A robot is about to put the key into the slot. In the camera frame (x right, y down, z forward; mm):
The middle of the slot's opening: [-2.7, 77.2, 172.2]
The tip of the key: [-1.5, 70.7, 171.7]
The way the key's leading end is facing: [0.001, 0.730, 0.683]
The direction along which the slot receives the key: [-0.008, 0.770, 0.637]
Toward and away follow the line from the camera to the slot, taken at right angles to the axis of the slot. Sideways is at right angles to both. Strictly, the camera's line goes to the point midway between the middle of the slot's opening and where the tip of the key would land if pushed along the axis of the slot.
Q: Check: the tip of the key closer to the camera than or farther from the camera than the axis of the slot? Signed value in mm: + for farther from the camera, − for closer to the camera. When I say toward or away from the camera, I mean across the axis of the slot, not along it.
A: 3.8
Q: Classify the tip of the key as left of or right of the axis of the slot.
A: Right
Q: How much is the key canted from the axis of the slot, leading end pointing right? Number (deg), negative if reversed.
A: 0.6
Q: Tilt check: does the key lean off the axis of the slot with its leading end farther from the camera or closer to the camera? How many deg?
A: Farther, 3.5°
